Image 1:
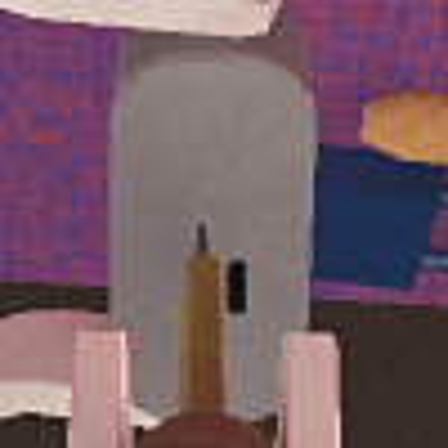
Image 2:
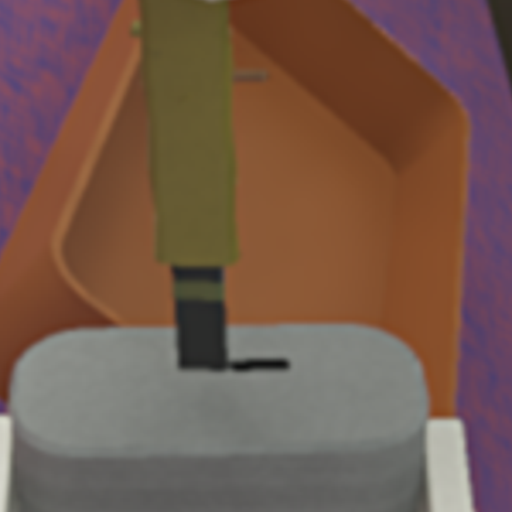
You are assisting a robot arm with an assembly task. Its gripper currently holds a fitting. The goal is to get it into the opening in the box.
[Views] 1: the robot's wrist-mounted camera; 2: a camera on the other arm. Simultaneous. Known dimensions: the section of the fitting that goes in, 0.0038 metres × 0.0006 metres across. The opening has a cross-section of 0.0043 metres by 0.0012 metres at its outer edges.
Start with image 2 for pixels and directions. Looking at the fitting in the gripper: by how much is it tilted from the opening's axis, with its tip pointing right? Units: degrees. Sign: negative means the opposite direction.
2
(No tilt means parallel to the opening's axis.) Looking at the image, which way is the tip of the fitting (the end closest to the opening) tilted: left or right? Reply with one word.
right
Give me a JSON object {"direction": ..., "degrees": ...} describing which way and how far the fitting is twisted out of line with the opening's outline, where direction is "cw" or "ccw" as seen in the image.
{"direction": "cw", "degrees": 8}
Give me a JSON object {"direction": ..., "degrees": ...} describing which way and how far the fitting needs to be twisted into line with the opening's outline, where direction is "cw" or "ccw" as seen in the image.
{"direction": "ccw", "degrees": 8}
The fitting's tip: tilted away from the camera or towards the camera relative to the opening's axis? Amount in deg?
Towards, 1°
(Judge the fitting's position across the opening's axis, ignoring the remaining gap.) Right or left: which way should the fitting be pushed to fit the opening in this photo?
It should be pushed to the right.
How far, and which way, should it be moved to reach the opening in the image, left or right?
4.3 mm right
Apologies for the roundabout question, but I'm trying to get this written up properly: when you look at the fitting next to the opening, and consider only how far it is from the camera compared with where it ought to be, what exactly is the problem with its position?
It's too close to the camera
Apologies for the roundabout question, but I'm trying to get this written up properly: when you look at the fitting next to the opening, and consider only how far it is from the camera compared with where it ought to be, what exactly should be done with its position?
Move it farther from the camera
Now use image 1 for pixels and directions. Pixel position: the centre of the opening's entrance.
(236, 287)
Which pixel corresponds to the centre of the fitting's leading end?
(199, 245)
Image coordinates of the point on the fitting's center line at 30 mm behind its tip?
(200, 409)
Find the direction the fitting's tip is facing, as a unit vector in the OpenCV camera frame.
[0.01, -0.43, 0.90]
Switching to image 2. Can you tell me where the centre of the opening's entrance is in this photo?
(259, 364)
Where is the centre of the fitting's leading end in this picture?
(203, 368)
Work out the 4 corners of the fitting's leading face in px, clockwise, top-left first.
(178, 365), (228, 366), (227, 371), (177, 370)
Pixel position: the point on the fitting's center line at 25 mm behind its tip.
(186, 53)
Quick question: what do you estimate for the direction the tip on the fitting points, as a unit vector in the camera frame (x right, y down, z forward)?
[0.05, 0.75, 0.66]
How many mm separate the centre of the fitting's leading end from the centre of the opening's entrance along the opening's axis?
2.0 mm
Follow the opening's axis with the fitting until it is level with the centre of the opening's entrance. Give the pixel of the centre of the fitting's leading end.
(203, 389)
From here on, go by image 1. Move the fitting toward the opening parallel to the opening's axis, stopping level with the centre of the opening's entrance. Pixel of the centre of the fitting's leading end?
(199, 235)
